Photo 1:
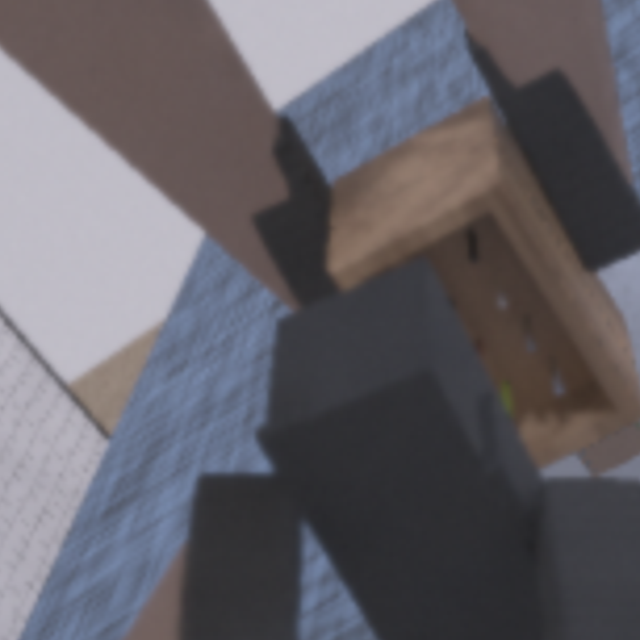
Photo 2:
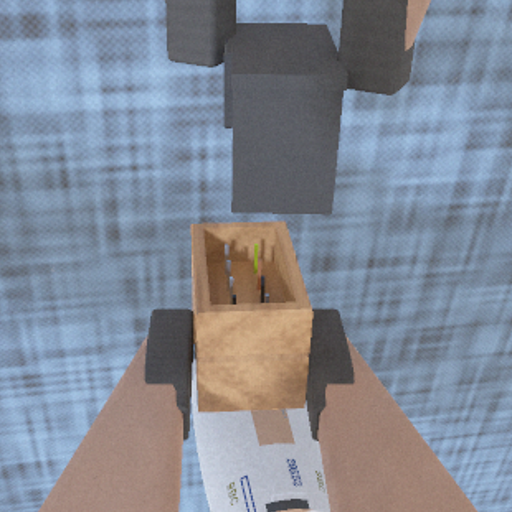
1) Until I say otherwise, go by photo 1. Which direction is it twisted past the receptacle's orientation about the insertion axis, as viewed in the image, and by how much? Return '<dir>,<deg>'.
clockwise,5
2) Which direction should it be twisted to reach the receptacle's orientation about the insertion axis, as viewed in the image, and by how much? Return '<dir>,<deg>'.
counterclockwise,5
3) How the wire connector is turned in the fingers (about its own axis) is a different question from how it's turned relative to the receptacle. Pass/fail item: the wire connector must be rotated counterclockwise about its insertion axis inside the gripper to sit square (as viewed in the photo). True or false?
False
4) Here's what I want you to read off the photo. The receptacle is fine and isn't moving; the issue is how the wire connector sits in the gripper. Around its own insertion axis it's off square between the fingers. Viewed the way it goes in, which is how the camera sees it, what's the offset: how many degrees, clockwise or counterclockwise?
27 degrees counterclockwise
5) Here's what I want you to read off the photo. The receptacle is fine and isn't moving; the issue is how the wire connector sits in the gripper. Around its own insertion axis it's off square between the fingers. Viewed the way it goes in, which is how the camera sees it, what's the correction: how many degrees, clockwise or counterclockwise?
27 degrees clockwise
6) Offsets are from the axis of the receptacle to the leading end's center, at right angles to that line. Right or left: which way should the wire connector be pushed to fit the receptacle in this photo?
It should be pushed to the right.
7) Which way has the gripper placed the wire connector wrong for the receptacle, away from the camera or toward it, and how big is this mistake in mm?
Toward the camera, 7 mm.
